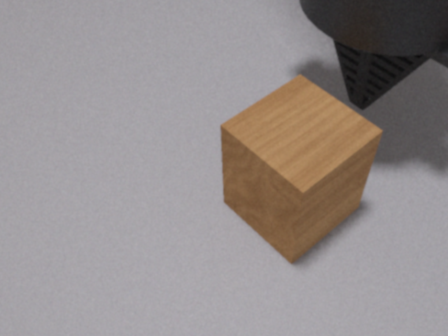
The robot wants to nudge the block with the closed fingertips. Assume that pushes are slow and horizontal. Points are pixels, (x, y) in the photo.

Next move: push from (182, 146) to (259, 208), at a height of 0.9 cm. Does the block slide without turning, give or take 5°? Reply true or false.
false
